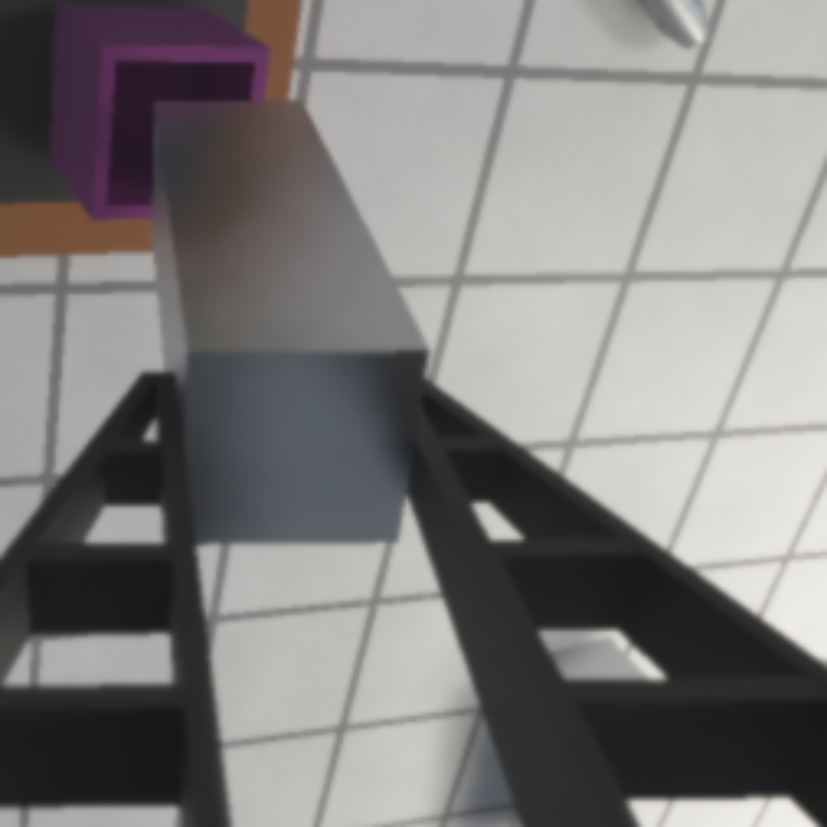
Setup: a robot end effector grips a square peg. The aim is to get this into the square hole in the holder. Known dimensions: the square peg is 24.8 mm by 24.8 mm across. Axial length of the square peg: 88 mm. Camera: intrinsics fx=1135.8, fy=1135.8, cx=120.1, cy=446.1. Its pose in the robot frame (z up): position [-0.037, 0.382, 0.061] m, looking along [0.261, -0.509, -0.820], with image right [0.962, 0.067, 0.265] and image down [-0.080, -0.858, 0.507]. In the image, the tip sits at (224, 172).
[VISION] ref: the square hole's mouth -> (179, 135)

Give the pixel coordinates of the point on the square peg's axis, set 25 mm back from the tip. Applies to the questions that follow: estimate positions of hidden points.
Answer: (239, 228)

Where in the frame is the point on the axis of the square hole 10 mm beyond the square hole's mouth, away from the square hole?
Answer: (197, 151)

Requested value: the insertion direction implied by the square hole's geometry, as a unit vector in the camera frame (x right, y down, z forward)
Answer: [-0.26, -0.51, 0.82]

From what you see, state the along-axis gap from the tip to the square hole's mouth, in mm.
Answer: 14

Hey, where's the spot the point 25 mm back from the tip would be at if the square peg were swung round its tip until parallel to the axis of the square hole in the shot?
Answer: (279, 222)

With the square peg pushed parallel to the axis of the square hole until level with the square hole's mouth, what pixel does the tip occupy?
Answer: (198, 148)

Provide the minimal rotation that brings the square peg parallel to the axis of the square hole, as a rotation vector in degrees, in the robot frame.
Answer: [-2, 14, 0]

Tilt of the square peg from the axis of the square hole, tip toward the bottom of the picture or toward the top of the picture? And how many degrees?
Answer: 1° up

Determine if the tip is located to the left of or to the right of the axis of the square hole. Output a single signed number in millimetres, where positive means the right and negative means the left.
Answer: +4

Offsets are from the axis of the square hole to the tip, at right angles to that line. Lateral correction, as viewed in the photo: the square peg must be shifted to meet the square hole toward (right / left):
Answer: Left

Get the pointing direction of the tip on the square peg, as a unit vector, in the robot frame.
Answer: [0.25, 0.04, -0.97]

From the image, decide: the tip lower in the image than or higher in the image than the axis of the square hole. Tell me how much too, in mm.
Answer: 3 mm lower

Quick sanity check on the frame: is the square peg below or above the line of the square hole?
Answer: Below

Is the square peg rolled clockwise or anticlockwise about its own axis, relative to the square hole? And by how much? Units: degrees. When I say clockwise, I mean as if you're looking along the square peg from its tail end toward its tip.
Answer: 4° anticlockwise

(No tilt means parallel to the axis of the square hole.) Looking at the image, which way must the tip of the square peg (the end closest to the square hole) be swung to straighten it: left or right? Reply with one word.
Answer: left

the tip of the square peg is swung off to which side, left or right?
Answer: right

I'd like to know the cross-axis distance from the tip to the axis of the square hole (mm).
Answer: 5
